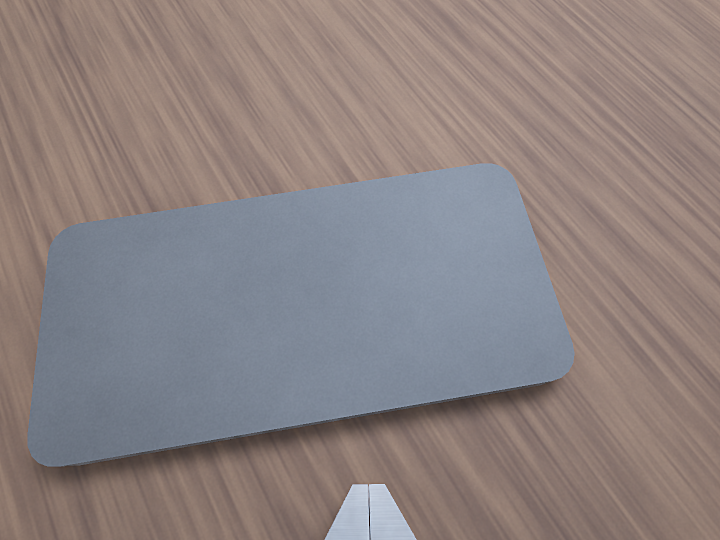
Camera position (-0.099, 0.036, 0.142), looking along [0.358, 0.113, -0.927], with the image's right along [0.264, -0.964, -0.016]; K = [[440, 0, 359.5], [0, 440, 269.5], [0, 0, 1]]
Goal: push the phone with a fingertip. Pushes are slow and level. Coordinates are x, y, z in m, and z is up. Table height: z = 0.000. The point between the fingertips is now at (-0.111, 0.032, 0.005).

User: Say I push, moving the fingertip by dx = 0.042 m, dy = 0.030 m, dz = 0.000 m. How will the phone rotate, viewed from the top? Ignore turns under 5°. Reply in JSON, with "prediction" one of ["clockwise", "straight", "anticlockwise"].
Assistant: {"prediction": "straight"}
